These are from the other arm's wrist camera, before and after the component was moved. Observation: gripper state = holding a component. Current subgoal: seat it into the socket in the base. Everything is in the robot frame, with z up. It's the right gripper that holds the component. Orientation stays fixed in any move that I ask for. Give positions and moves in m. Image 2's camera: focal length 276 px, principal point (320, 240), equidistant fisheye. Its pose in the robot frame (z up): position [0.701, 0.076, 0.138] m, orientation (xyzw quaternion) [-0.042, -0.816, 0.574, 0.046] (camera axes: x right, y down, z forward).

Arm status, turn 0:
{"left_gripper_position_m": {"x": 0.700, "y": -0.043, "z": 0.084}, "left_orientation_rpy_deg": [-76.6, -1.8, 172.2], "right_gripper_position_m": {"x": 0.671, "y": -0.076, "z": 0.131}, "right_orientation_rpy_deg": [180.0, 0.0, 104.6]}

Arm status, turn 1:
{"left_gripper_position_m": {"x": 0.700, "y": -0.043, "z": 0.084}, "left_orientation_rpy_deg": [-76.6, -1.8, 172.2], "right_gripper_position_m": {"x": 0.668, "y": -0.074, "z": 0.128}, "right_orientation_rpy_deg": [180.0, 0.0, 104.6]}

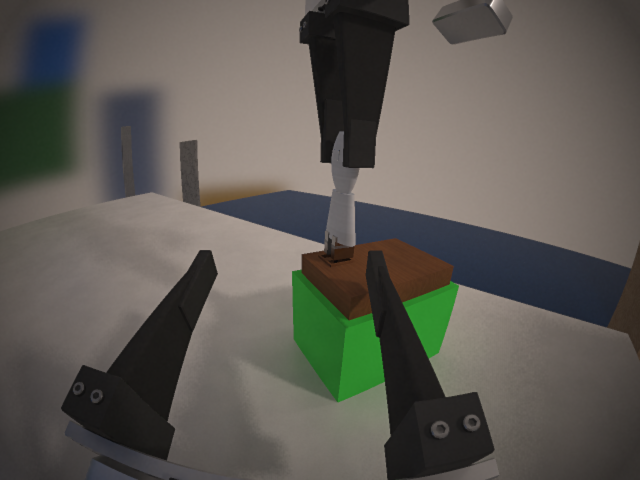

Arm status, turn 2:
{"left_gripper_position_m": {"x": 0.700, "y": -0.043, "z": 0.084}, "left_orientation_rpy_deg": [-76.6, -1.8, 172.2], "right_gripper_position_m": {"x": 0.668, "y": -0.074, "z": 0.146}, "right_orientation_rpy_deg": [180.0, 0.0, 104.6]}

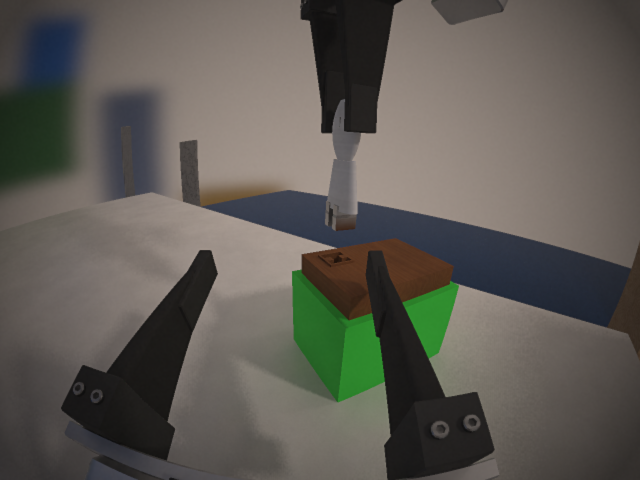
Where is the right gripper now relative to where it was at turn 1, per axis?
{"x": 0.000, "y": 0.000, "z": 0.018}
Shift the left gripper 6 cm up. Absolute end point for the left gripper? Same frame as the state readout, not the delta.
{"x": 0.700, "y": -0.043, "z": 0.144}
